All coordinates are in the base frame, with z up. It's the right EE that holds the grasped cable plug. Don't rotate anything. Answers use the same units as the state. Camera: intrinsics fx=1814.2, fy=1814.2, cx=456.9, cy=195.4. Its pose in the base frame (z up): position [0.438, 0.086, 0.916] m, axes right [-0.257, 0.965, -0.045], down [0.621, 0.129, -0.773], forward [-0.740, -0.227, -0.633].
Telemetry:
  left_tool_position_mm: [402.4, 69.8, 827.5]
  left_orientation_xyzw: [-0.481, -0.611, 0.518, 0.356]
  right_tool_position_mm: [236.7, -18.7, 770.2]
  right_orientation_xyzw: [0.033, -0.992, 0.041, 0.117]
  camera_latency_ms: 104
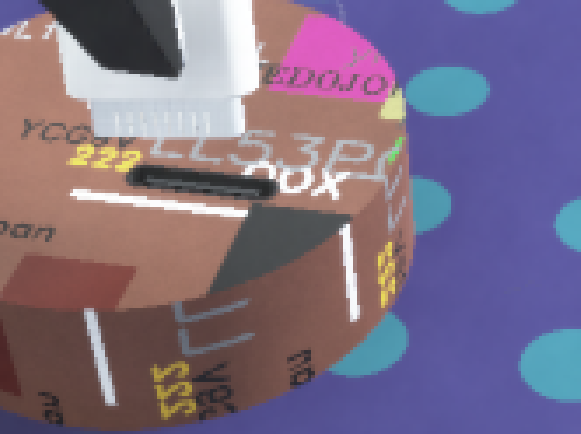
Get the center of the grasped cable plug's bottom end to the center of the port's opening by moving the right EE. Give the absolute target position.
[229.7, -18.4, 755.3]
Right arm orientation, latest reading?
[0.033, -0.992, 0.041, 0.117]
